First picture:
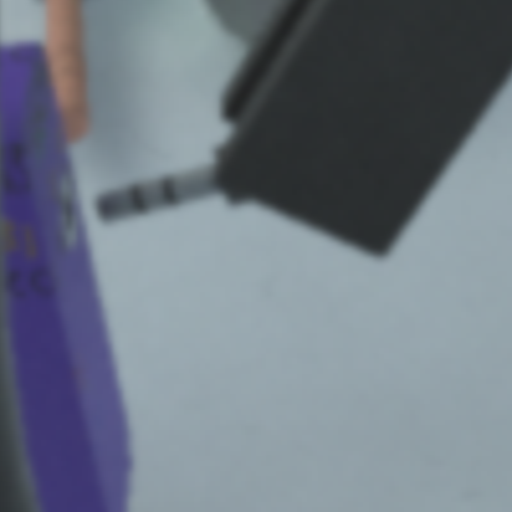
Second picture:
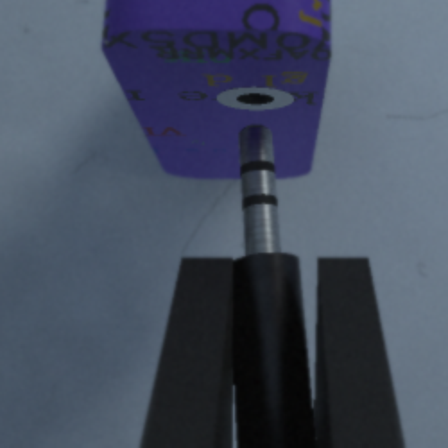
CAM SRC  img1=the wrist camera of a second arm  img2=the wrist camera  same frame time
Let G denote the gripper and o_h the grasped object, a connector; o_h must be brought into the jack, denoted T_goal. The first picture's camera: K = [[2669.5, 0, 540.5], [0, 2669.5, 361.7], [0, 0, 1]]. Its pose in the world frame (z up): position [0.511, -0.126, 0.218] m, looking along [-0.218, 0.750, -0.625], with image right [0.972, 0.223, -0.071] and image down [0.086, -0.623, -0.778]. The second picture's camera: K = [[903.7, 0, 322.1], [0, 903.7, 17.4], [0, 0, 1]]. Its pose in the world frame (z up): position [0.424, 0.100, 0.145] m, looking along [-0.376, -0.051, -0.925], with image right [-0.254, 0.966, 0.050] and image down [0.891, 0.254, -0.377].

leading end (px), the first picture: (98, 210)
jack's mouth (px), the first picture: (68, 212)
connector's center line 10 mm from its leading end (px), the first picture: (187, 186)
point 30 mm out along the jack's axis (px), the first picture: (343, 190)
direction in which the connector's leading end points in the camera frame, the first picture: [-0.97, 0.25, 0.04]
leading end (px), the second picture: (254, 129)
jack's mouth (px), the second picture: (255, 98)
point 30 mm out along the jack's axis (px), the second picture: (248, 409)
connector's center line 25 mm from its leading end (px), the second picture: (272, 384)
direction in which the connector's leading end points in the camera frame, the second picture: [-0.10, -0.86, 0.51]
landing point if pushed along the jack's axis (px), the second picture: (255, 98)
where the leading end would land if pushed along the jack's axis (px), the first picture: (68, 212)

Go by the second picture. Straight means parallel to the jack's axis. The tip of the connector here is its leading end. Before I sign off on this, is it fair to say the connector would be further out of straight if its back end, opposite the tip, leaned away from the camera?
No

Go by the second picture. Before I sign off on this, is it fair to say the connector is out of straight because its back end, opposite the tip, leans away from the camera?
No

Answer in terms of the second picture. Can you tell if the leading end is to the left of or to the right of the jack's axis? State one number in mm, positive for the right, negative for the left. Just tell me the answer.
0
